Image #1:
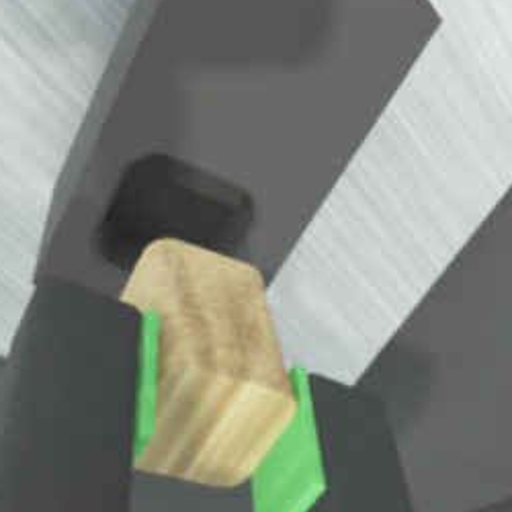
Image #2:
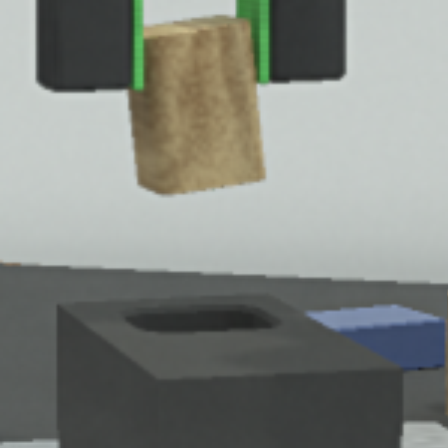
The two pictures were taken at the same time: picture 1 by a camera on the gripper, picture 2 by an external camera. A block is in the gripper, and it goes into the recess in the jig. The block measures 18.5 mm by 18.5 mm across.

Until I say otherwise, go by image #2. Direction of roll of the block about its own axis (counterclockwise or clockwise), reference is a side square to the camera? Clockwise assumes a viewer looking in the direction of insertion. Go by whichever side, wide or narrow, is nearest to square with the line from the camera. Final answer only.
Counterclockwise
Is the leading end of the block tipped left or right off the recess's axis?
Right
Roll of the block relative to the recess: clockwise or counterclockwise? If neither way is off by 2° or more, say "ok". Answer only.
ok
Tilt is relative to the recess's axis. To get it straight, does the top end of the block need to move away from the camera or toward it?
Away
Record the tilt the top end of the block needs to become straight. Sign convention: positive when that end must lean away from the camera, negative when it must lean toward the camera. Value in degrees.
2°
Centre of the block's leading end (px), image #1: (186, 300)
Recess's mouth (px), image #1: (175, 231)
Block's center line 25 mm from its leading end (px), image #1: (205, 422)
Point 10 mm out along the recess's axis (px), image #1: (174, 263)
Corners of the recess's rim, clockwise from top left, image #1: (139, 145), (267, 203), (205, 305), (85, 257)
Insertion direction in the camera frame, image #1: [-0.05, -0.64, 0.77]
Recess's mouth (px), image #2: (199, 318)
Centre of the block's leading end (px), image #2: (201, 181)
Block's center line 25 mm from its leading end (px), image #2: (185, 35)
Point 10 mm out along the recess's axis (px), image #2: (199, 260)
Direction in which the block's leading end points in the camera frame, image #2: [0.15, 0.97, 0.17]
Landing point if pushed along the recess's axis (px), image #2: (201, 321)
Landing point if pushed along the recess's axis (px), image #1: (185, 217)
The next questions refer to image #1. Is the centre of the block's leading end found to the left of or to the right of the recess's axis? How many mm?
Right, 1.8 mm
